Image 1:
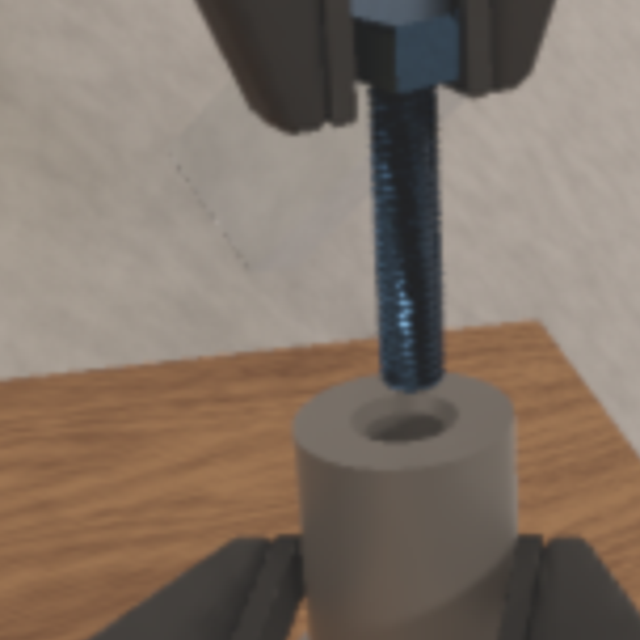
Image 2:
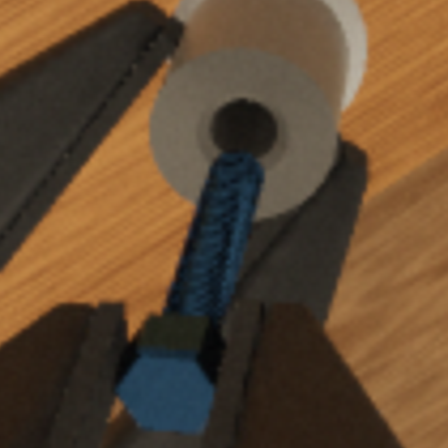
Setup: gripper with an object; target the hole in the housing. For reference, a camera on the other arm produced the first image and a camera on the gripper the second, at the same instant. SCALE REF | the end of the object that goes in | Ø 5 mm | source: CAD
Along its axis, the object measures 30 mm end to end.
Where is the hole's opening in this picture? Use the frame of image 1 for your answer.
(404, 417)
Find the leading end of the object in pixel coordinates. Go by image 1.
(412, 376)
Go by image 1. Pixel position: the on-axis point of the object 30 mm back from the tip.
(399, 3)
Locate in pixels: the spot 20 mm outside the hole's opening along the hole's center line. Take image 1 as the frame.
(390, 168)
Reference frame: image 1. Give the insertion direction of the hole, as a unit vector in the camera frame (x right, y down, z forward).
[0.00, 0.94, 0.33]
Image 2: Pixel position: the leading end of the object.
(237, 172)
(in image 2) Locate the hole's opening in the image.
(242, 135)
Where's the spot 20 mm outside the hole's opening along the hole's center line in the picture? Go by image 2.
(213, 237)
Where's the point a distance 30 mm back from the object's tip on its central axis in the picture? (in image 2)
(168, 395)
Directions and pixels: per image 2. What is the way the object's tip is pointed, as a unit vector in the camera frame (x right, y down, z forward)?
[0.04, -0.46, 0.89]
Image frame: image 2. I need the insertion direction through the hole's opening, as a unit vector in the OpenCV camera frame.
[-0.02, -0.33, 0.94]
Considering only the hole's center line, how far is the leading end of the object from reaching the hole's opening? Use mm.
4.1 mm
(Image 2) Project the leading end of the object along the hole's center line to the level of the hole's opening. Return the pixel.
(242, 153)
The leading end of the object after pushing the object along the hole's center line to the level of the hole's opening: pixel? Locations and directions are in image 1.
(415, 426)
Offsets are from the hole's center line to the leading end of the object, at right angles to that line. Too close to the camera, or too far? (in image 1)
Too close.
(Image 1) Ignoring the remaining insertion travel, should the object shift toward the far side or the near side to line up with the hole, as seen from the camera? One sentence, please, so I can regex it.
It should shift toward the far side.
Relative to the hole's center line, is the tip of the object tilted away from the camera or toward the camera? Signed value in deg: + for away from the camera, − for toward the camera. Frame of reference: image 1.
8.7
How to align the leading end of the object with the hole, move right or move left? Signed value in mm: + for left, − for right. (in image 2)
0.5
